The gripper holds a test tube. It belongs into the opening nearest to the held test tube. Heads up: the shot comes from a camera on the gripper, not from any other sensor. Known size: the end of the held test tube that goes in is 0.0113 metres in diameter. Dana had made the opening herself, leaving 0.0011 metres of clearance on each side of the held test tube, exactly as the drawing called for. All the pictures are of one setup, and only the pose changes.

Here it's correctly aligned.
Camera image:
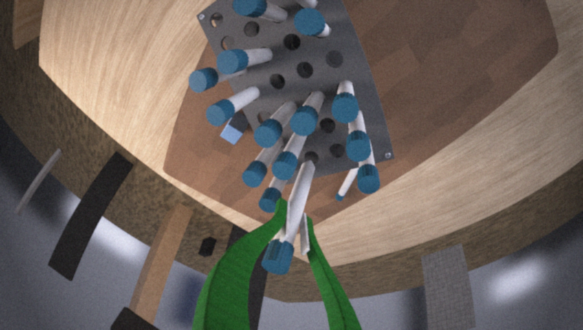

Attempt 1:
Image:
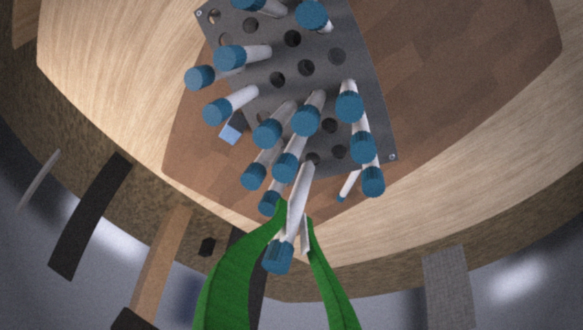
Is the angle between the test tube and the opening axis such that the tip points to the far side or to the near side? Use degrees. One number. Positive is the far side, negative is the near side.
0.0

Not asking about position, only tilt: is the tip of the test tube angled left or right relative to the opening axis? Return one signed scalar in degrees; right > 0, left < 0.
0.0

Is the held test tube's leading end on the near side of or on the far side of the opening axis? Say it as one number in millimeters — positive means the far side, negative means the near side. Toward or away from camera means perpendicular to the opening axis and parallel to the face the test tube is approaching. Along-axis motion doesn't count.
3

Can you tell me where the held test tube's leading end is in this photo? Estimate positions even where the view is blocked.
(310, 161)

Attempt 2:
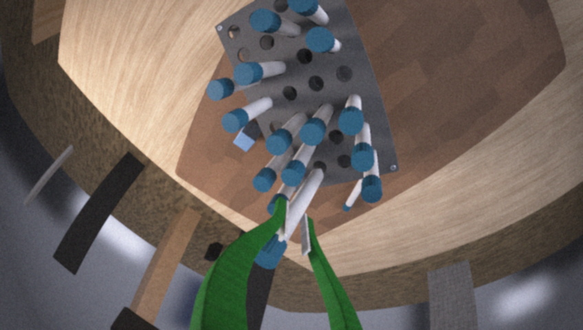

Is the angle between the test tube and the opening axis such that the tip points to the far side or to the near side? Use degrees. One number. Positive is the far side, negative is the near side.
2.0

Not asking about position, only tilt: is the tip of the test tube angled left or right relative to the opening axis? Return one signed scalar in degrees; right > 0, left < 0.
5.1

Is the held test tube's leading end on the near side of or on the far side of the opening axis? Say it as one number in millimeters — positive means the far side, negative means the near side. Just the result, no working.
-5

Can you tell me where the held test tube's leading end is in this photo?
(320, 169)

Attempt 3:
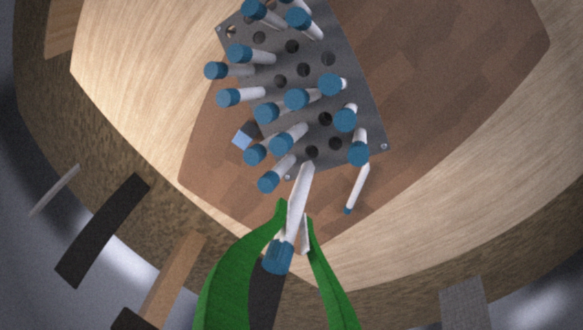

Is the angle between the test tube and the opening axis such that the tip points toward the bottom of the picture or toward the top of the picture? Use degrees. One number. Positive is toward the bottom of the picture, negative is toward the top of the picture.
-9.2

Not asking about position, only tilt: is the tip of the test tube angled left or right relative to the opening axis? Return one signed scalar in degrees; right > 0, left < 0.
-4.6

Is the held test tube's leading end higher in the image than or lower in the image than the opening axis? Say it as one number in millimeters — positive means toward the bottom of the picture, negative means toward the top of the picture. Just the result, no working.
2

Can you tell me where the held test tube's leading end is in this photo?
(310, 161)

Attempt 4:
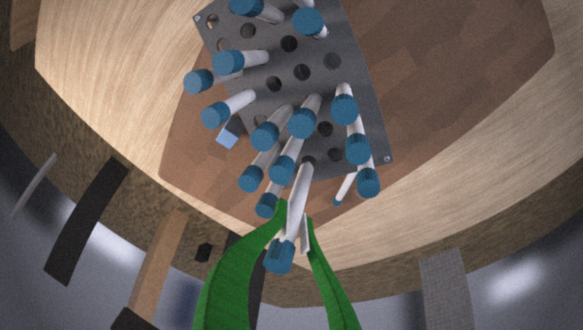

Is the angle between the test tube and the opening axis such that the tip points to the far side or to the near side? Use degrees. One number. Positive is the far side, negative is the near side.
0.0

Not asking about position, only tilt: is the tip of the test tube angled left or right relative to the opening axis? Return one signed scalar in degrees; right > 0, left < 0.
-0.1

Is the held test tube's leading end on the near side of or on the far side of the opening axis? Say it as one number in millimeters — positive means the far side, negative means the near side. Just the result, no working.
0

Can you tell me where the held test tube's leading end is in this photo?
(308, 162)

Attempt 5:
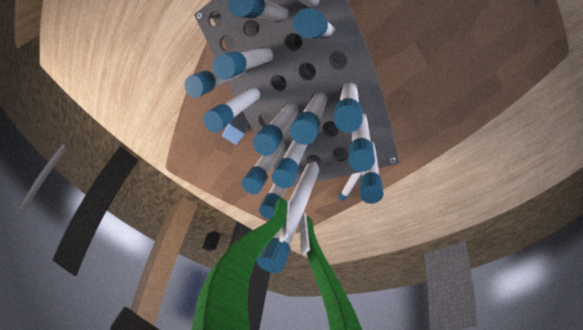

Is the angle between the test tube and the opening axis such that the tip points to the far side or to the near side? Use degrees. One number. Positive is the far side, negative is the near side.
1.7

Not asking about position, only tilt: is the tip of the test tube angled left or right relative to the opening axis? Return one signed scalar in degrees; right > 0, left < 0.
3.1

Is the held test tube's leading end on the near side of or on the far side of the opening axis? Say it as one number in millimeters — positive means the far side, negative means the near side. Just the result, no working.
0

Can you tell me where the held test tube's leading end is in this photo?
(314, 162)

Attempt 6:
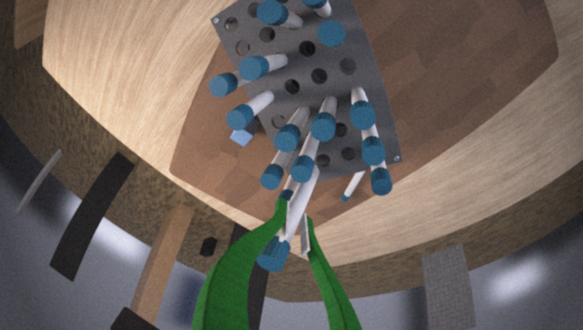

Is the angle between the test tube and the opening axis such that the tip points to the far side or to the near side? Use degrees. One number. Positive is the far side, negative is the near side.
2.6

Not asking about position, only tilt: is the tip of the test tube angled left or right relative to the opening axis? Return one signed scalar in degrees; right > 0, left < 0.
4.6

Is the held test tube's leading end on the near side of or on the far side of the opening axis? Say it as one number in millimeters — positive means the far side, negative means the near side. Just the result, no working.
-1

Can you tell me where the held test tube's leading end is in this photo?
(315, 165)

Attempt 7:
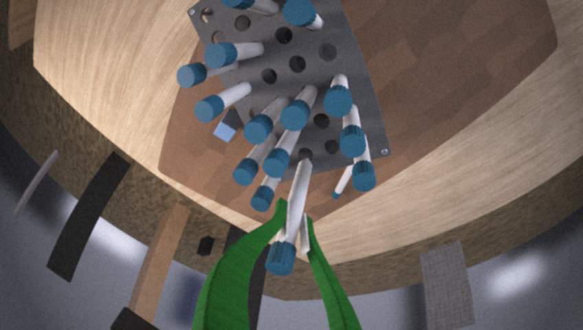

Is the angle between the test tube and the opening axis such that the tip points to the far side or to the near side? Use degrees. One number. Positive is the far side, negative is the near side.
-0.7

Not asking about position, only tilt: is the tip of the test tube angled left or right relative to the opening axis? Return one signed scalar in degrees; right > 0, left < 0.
-2.0

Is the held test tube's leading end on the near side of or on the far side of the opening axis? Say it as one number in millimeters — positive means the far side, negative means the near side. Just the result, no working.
3

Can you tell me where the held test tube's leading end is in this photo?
(306, 159)
